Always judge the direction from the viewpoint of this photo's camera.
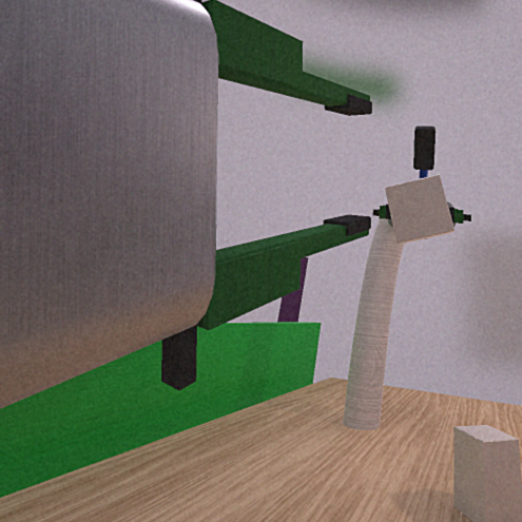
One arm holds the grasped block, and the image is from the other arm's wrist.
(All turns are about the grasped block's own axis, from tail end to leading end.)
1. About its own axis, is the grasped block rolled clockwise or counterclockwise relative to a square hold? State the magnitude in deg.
16° counterclockwise
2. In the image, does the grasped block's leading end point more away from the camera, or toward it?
toward
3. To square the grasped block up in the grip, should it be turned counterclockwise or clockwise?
clockwise
